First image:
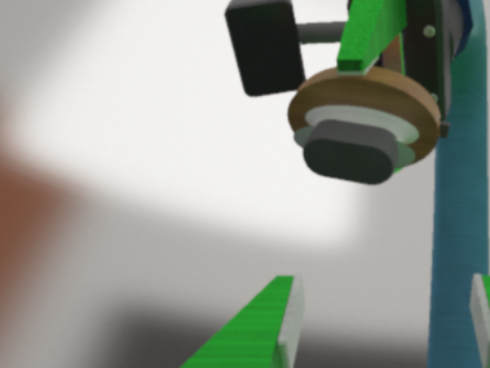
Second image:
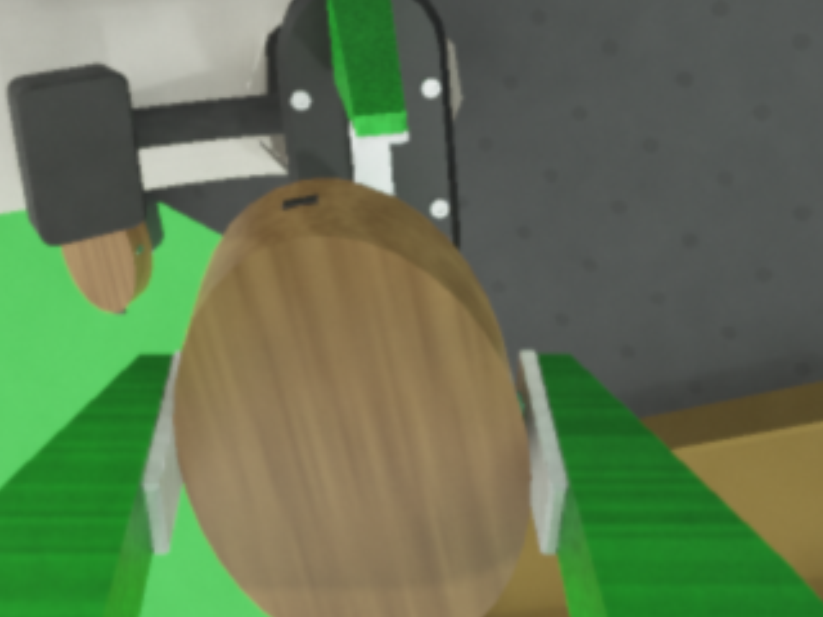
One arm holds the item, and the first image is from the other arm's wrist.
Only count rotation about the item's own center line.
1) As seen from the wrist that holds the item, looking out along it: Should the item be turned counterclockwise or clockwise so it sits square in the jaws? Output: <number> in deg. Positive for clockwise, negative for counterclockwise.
+12
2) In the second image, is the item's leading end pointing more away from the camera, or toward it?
away
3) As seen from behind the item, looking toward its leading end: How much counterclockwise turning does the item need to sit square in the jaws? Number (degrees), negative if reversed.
-12
